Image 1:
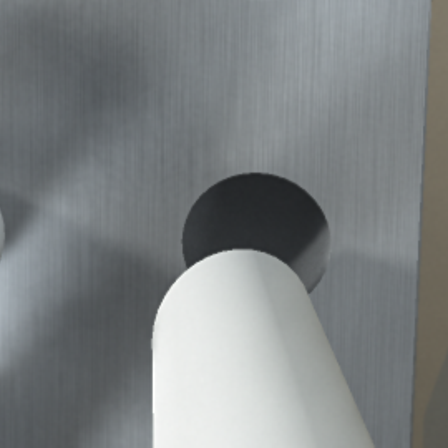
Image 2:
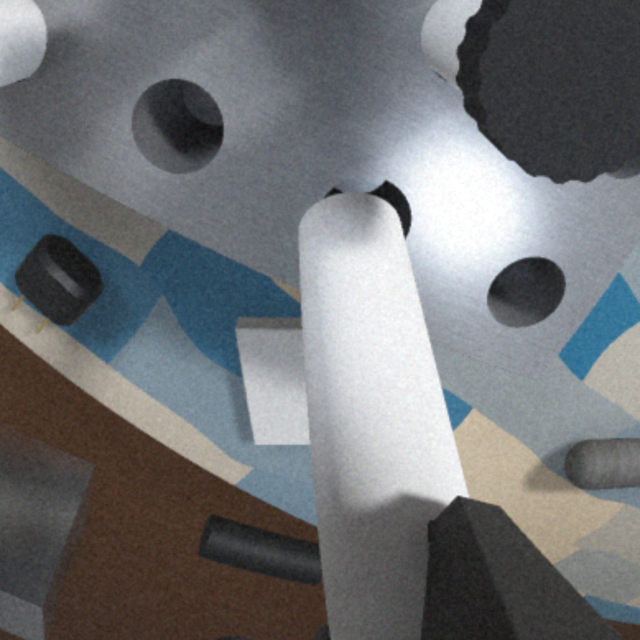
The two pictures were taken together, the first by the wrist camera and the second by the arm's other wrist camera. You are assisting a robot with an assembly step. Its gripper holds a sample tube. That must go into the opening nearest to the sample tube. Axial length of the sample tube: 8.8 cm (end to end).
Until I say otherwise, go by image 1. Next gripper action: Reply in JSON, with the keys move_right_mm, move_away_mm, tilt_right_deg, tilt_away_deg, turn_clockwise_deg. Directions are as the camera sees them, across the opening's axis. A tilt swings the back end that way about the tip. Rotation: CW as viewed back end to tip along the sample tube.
{"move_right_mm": 0.1, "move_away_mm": -4.6, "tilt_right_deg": -11, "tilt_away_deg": 15, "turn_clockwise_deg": 0}
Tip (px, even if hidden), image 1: (233, 328)
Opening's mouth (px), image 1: (256, 243)
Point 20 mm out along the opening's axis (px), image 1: (229, 344)
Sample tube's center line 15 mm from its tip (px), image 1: (247, 390)
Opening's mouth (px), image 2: (364, 220)
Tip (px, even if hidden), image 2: (349, 228)
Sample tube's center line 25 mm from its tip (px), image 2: (365, 340)
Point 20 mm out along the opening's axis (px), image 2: (371, 267)
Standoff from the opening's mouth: 10.6 mm
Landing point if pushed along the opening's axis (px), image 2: (347, 206)
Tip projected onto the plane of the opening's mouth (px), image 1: (247, 276)
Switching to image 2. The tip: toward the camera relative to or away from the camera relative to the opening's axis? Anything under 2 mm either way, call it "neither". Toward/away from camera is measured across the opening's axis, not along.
Toward
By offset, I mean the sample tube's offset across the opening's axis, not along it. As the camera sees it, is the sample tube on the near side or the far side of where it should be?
the near side
